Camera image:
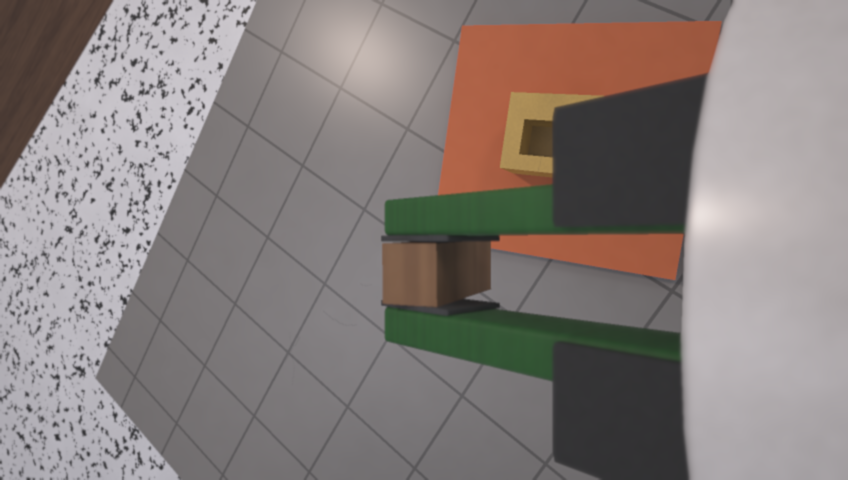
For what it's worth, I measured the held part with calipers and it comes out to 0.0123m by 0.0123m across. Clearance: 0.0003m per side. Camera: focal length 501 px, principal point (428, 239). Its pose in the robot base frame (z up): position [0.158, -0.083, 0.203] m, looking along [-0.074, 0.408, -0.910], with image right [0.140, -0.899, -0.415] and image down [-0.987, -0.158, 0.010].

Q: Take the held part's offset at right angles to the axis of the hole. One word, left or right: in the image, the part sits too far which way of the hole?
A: left
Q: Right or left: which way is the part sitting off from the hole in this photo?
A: left
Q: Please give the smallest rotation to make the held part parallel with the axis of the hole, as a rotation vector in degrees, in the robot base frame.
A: [2, 1, 0]
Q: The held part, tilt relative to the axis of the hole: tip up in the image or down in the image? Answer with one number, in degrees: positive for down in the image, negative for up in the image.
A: -1
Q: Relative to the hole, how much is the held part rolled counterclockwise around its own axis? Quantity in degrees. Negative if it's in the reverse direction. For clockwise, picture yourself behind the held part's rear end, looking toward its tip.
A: +9
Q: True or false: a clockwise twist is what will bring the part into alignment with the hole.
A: True
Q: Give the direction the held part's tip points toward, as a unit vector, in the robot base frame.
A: [0.02, -0.04, -1.00]
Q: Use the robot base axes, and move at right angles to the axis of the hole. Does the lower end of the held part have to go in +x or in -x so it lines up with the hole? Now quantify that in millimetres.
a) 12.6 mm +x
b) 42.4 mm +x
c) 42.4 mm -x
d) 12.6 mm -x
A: b
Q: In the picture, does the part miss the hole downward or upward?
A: It misses downward in the picture.
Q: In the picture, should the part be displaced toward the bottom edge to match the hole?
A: No
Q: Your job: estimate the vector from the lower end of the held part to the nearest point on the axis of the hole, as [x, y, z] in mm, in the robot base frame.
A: [42.4, 1.6, 0.0]
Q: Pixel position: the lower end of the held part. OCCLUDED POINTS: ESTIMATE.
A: (468, 264)
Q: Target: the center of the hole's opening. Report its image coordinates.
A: (539, 138)
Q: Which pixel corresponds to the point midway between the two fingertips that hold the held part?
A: (407, 269)
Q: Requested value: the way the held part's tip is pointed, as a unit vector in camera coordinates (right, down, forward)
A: [0.46, -0.02, 0.89]
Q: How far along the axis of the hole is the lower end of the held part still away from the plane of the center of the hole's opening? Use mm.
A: 61.1 mm
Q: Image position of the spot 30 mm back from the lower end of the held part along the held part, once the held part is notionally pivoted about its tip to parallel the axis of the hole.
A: (416, 272)
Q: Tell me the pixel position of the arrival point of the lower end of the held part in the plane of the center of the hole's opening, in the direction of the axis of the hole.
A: (525, 255)
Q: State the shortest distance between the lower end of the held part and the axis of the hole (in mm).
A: 42.4 mm
